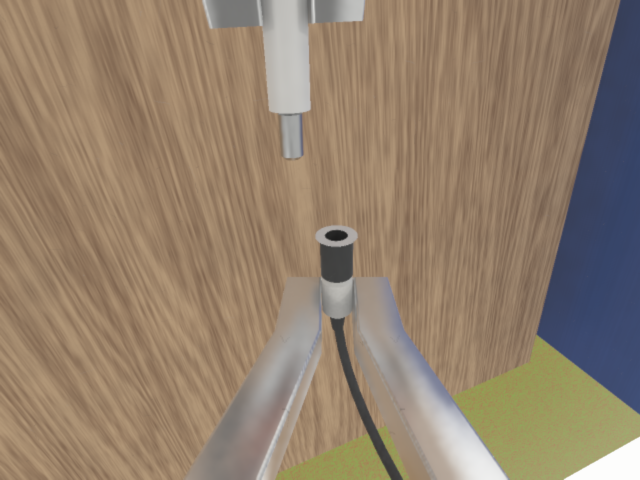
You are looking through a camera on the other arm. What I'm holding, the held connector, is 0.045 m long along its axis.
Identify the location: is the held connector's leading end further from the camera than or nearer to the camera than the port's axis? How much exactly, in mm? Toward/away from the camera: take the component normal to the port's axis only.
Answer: 2.4 mm further

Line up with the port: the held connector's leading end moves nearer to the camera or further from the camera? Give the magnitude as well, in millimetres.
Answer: 2.4 mm nearer

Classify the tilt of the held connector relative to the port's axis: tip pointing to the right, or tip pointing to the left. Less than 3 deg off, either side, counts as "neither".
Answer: neither

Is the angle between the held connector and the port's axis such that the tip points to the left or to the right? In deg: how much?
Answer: 1 deg left

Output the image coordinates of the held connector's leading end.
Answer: (292, 158)

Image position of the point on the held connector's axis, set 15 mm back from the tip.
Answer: (288, 90)

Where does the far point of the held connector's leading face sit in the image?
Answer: (292, 155)

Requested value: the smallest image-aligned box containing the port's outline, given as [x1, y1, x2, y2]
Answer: [324, 229, 348, 241]

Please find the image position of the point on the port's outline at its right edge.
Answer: (348, 235)

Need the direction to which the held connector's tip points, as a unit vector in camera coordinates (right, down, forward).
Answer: [0.02, 0.87, 0.49]

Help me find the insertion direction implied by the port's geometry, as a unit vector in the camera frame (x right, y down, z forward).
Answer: [0.03, 0.86, 0.51]

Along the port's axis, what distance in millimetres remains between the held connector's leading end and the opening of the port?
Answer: 20.3 mm

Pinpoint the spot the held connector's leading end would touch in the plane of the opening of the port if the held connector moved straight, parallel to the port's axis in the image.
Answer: (297, 232)
